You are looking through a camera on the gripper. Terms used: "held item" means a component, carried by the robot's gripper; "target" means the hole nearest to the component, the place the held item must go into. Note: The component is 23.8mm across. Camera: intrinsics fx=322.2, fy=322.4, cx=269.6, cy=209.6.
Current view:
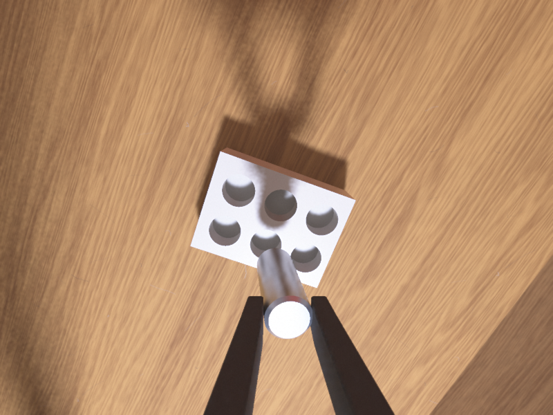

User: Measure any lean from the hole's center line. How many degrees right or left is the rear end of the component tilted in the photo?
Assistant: 6° right.
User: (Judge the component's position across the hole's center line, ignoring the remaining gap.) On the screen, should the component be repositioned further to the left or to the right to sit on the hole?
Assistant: It should be repositioned further to the left.
